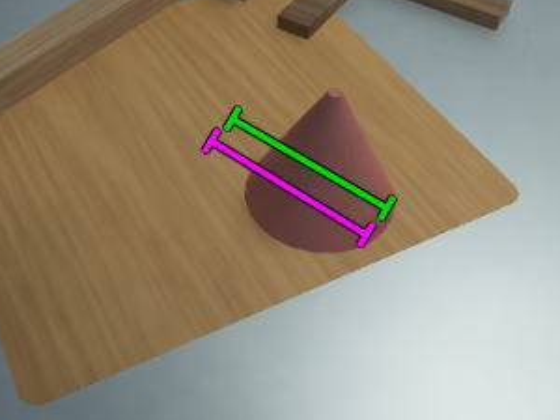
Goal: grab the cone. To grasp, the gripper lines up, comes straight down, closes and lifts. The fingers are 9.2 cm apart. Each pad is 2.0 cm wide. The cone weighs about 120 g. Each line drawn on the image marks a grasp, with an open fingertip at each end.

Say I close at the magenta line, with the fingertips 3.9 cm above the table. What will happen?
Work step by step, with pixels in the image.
Open fingertips: [211, 140] and [366, 234]
Way in: clear.
Between the pads: nothing. They close 0.8 cm to the side of it.
Answer: The fingers miss it, and close on air.
